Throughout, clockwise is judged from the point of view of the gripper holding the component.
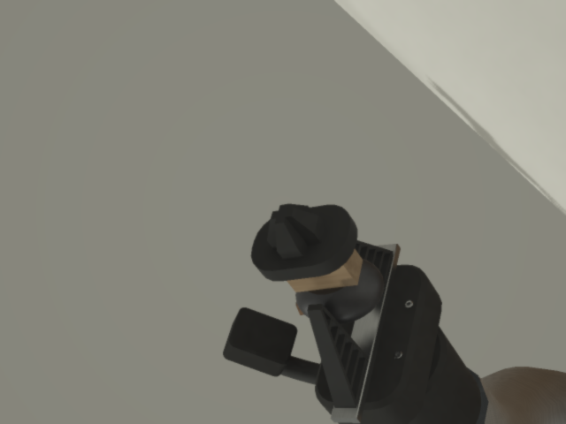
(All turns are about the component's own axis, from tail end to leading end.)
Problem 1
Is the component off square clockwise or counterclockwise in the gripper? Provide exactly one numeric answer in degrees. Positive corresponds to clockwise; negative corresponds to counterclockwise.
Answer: 3

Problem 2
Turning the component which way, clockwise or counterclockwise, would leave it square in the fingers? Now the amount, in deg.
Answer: Counterclockwise, 3°
